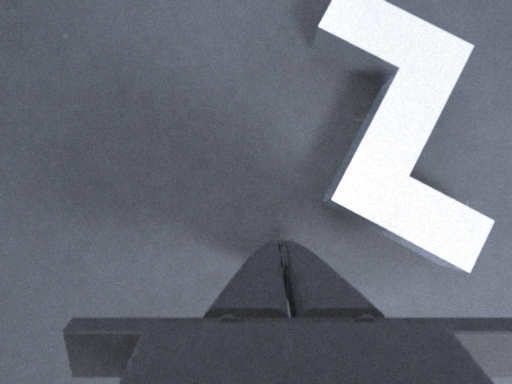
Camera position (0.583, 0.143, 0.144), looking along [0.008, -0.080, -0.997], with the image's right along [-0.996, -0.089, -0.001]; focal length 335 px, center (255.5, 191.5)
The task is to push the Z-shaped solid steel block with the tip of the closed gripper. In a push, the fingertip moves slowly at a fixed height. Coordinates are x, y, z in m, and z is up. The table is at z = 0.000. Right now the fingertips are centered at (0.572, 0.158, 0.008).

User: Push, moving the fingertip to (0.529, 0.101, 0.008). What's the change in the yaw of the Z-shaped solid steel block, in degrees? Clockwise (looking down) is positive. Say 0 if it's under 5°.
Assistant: 0

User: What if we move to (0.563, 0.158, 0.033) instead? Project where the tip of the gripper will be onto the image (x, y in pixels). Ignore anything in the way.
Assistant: (315, 269)
